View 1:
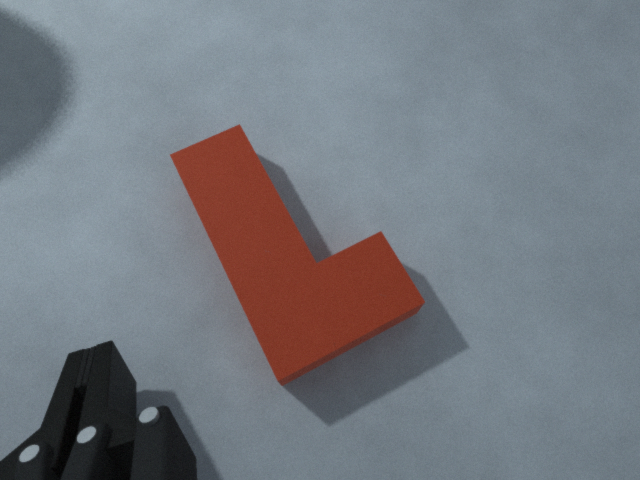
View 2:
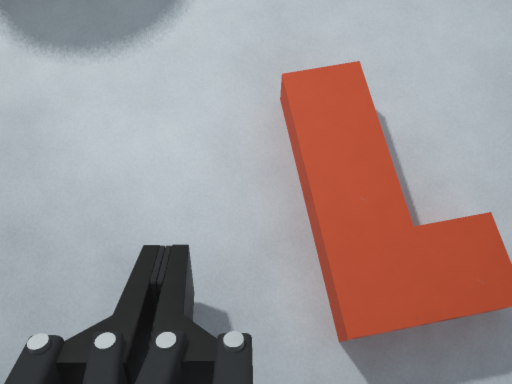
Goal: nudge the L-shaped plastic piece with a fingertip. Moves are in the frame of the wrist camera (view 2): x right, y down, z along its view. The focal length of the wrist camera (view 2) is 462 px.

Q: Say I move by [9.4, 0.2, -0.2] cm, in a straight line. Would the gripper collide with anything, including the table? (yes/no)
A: yes

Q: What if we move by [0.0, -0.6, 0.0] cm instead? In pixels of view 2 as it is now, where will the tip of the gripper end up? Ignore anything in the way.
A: [169, 252]
